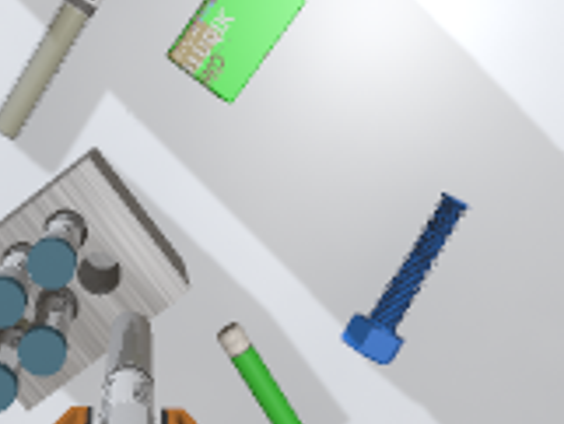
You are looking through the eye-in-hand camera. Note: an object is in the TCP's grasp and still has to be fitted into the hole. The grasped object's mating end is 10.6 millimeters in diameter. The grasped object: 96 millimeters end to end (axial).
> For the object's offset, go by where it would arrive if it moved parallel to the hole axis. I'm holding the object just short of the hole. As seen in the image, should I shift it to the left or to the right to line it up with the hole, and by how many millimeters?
To the left, 10.1 mm

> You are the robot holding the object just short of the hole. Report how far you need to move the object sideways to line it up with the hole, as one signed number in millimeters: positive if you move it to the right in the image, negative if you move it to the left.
-10.1 mm

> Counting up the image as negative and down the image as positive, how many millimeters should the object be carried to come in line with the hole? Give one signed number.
-3.9 mm
